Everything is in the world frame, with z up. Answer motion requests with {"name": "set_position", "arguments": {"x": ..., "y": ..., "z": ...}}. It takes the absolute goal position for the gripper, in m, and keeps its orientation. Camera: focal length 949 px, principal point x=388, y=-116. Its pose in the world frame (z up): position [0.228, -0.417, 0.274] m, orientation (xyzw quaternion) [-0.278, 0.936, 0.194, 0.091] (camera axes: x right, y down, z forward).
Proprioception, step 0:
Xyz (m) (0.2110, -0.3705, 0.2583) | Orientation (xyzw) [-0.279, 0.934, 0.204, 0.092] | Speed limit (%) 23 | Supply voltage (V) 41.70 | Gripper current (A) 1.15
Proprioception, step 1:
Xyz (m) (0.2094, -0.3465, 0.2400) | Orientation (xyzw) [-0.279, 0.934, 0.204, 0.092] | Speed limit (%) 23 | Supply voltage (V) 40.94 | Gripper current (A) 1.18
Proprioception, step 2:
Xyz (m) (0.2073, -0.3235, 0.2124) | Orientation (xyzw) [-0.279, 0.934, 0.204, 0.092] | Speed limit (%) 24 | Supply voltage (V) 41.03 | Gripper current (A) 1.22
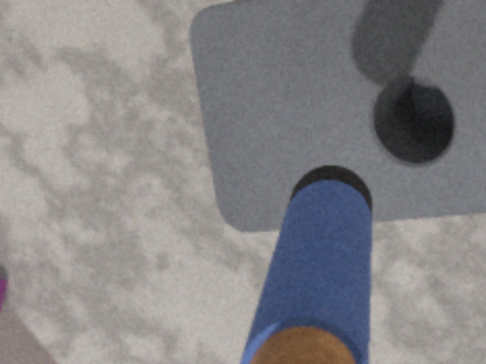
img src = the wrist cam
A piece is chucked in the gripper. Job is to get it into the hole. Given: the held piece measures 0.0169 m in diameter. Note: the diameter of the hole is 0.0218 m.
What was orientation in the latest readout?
[-0.279, 0.934, 0.204, 0.092]
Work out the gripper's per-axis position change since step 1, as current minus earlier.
(-0.0021, 0.0230, -0.0276)
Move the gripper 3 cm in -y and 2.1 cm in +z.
{"name": "set_position", "arguments": {"x": 0.2073, "y": -0.3535, "z": 0.2334}}
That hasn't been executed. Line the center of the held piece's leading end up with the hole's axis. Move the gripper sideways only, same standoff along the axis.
{"name": "set_position", "arguments": {"x": 0.2108, "y": -0.3283, "z": 0.2104}}
